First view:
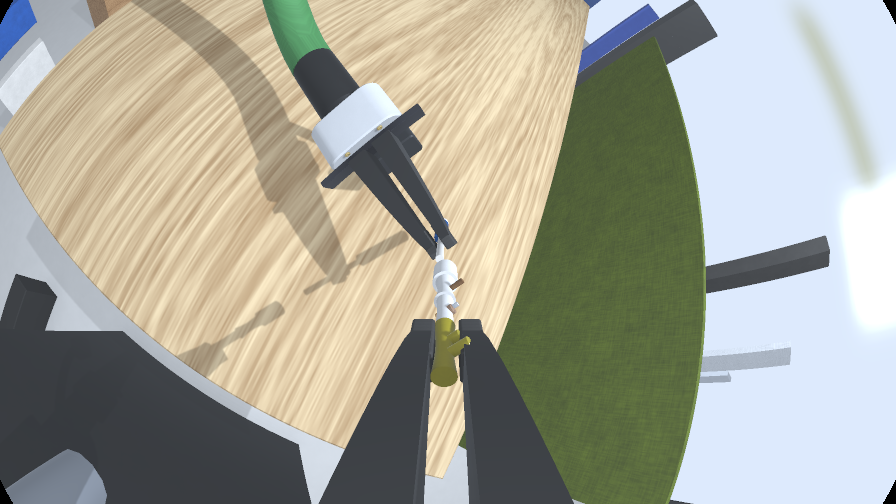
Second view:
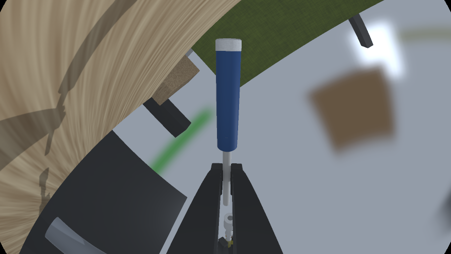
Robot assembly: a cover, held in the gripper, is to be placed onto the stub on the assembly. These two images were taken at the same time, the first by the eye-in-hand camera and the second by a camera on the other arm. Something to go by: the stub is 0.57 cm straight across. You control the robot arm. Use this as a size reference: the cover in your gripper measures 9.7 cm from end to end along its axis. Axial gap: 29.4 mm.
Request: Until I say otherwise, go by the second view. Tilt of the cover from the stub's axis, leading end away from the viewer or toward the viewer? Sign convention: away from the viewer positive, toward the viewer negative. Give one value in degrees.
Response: -1

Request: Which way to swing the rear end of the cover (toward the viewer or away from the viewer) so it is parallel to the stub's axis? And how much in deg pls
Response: Toward, 1°

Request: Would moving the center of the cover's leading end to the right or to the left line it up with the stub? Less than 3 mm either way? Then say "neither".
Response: Left

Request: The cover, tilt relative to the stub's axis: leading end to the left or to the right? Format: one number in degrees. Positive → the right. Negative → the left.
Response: 0
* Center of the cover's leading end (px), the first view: (445, 270)
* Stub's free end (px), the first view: (439, 259)
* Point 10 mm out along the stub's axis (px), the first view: (439, 263)
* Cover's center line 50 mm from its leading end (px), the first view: (444, 309)
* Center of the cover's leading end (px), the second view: (230, 218)
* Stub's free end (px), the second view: (226, 203)
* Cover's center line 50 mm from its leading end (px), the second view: (228, 234)
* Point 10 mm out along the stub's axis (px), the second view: (226, 209)
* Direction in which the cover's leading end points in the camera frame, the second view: [0.01, -0.87, -0.48]
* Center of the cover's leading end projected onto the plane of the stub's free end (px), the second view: (231, 203)
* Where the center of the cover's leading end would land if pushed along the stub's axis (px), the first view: (445, 255)

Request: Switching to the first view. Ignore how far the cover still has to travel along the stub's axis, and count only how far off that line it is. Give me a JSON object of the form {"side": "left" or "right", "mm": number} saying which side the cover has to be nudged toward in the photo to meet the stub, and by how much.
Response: {"side": "left", "mm": 4.0}
